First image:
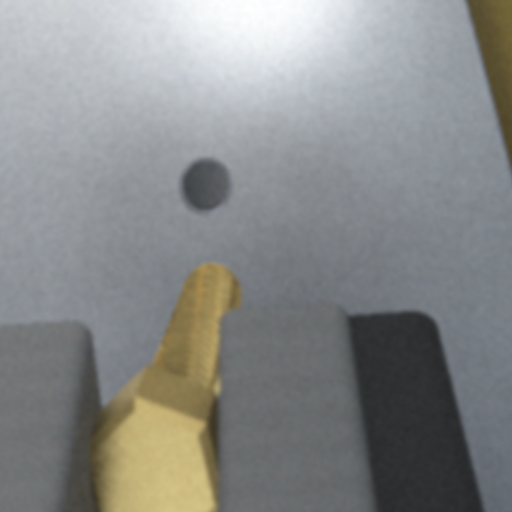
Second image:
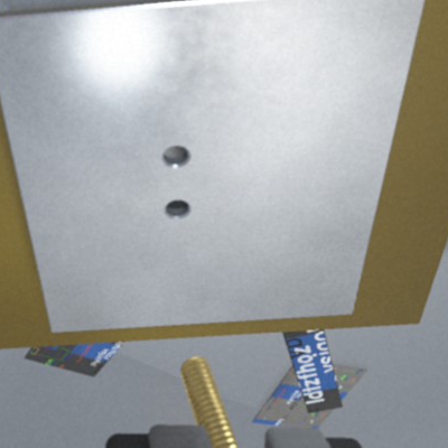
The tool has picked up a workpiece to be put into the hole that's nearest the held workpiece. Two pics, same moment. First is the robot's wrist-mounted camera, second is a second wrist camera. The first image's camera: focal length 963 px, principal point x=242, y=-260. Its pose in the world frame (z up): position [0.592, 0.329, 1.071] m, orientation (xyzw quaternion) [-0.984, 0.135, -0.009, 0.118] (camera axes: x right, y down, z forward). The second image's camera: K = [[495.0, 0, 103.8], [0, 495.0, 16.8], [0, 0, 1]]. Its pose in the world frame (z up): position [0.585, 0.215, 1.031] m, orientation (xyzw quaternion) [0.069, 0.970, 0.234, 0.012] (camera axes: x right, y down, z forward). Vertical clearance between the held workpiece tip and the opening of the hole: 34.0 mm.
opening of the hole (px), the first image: x=205, y=186
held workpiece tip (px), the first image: x=213, y=292
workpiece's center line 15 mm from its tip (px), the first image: x=175, y=406
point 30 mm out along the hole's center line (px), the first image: x=187, y=261
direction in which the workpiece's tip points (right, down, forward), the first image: [0.14, 0.07, 0.99]
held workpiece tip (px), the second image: x=193, y=366
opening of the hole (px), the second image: x=177, y=209
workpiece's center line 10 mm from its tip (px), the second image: x=215, y=432
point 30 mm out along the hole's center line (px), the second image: x=201, y=346
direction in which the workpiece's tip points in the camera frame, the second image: [-0.15, -0.31, 0.94]
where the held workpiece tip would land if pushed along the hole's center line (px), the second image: x=168, y=204
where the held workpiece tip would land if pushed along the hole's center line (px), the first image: x=226, y=197
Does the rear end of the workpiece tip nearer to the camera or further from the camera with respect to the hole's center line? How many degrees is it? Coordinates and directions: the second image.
7.1° nearer
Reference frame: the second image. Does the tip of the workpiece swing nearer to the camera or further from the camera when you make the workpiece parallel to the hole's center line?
nearer
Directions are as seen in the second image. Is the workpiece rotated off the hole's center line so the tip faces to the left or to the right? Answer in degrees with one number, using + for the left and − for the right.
9.6
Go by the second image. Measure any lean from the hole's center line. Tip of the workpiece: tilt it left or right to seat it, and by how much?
Right by 9.6°
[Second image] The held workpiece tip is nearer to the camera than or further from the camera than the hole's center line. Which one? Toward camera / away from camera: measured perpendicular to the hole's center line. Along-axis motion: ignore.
nearer
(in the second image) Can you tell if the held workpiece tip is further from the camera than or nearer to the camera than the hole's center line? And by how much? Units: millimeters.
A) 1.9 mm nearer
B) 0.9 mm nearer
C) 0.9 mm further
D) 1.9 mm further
A
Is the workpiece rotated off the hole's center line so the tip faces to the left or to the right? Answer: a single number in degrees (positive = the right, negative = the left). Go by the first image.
7.0
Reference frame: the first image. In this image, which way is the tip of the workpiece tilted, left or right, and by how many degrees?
Right, 7.0 degrees
